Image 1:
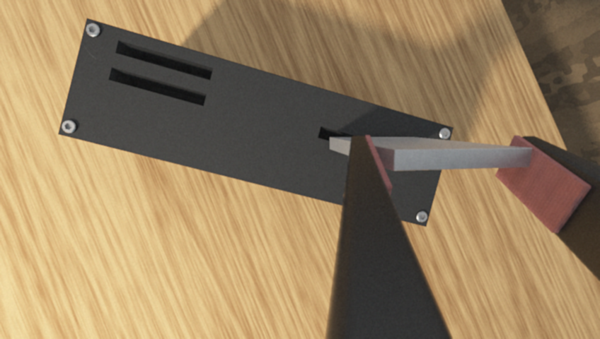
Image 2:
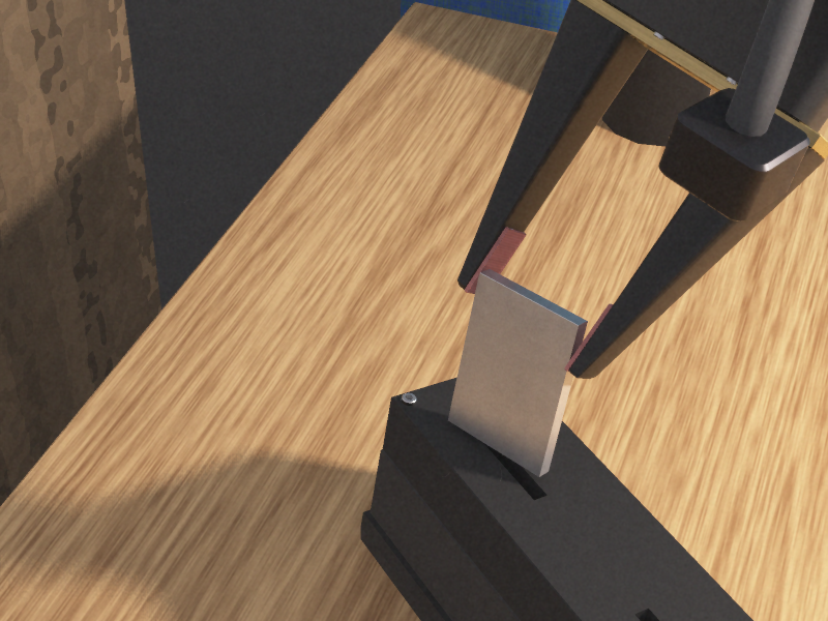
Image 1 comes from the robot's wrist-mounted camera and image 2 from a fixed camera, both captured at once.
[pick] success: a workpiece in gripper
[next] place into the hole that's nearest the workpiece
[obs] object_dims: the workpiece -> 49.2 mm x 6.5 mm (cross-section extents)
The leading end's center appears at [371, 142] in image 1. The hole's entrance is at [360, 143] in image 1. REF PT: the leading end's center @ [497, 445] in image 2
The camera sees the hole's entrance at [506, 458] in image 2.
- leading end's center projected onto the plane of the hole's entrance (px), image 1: [369, 143]
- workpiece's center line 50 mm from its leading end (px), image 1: [424, 151]
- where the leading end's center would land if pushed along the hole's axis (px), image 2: [495, 451]
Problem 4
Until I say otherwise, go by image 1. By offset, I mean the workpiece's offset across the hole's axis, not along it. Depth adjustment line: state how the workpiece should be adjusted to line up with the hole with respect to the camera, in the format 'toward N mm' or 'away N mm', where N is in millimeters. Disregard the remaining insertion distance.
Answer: toward 5.5 mm
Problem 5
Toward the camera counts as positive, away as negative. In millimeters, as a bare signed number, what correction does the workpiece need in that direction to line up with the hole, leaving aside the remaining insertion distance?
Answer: 5.5
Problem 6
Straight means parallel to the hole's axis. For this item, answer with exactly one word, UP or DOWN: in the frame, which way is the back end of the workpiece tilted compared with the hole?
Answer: DOWN
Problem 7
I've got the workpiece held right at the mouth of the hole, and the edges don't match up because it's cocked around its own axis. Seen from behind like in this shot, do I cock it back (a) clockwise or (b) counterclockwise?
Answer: a
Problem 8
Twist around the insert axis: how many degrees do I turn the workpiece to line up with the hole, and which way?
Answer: 15.6°, clockwise
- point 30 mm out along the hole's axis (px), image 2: [519, 404]
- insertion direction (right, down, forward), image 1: [-0.10, -0.05, 0.99]
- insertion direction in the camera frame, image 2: [-0.14, 0.79, 0.60]
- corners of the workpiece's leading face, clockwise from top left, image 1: [329, 137], [411, 136], [410, 147], [329, 149]
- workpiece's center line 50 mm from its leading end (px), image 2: [521, 343]
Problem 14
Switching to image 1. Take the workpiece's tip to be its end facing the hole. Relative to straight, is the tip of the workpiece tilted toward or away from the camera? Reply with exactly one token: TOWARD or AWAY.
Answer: TOWARD
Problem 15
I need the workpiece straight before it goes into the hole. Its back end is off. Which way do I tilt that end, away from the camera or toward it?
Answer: Toward the camera.
